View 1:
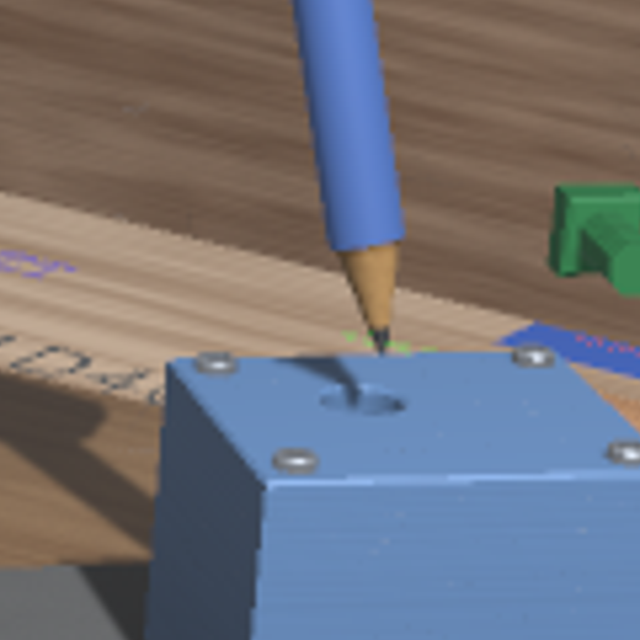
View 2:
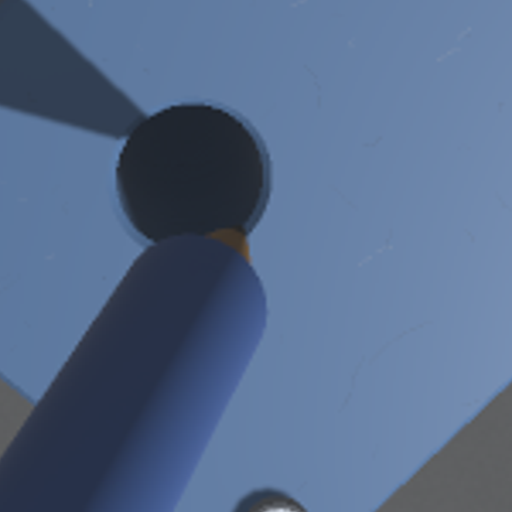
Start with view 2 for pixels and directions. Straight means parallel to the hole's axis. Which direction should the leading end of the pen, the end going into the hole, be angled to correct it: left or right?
left

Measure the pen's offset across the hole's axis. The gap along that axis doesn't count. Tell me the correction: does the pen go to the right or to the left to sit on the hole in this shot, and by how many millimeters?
To the left, 3 millimeters

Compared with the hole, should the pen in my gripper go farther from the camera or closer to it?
It should go closer to the camera.
